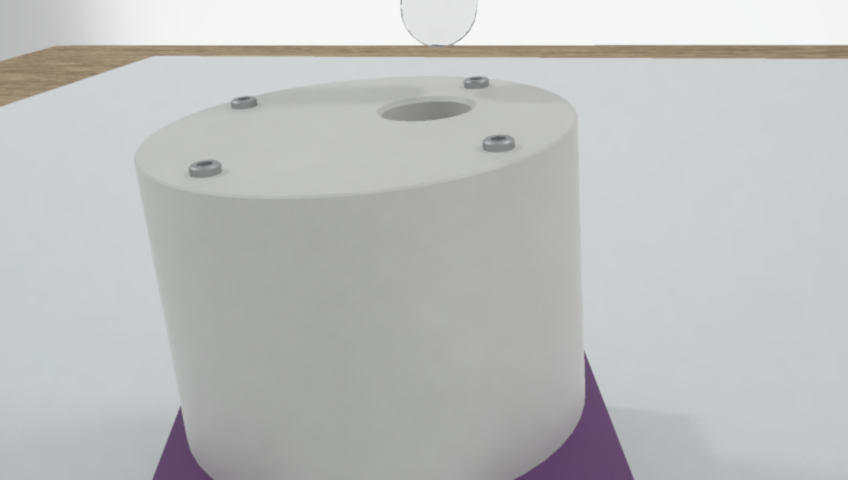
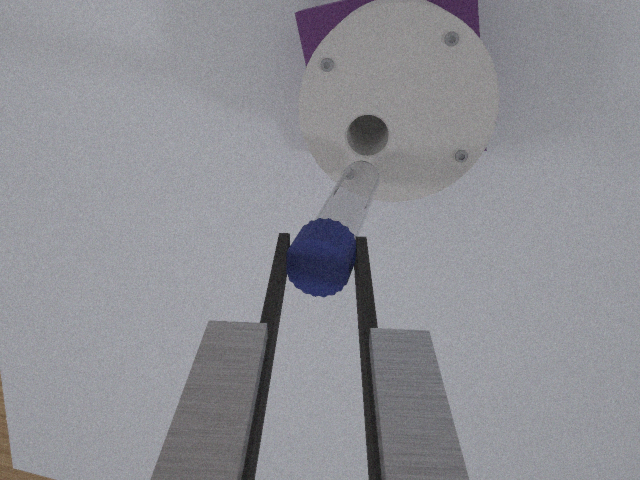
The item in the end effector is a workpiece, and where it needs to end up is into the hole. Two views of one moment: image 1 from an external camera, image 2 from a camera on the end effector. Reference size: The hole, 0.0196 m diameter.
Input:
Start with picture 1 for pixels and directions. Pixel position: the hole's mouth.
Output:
x=426, y=108
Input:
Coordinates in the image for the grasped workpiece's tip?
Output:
x=436, y=46
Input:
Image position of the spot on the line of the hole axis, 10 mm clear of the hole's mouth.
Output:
x=422, y=61
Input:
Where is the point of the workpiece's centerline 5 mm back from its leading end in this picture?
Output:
x=437, y=23
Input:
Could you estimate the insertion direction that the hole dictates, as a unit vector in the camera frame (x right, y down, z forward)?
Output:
[0.08, 0.93, 0.36]
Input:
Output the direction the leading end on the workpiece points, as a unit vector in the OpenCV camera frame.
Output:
[-0.05, 0.92, 0.38]
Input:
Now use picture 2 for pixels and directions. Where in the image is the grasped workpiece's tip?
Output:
x=363, y=173
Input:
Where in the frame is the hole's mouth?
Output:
x=367, y=136
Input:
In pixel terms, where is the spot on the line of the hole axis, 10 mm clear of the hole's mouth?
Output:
x=366, y=142
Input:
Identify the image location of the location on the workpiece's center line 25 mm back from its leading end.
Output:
x=353, y=193
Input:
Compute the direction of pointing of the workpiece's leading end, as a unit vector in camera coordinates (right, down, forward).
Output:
[0.25, -0.46, 0.85]
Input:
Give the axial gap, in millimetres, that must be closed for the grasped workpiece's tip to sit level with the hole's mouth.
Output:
10.4 mm
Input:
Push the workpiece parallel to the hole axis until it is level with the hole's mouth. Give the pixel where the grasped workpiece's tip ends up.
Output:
x=364, y=165
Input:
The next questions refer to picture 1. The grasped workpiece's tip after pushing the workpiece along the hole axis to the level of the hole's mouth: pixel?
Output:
x=440, y=92
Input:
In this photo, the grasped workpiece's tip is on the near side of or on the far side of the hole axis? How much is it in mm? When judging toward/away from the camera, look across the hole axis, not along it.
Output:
14.1 mm to the far side
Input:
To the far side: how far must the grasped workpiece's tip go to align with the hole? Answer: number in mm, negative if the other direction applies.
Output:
-14.1
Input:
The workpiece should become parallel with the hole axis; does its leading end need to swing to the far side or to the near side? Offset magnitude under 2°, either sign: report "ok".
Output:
ok
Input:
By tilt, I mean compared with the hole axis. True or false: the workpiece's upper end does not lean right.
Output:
false
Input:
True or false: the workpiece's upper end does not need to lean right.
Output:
true
